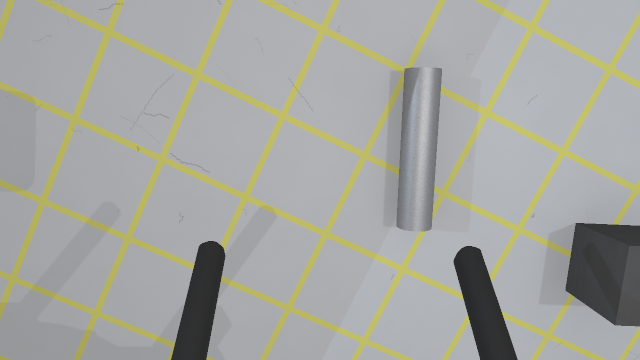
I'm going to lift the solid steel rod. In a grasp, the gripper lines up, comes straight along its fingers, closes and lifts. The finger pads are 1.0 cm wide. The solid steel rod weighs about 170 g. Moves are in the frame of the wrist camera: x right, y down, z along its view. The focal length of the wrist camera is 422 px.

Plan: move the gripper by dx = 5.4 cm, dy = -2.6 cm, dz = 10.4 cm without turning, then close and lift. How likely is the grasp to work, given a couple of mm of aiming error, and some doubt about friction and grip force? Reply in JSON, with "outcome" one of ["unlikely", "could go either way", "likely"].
{"outcome": "likely"}
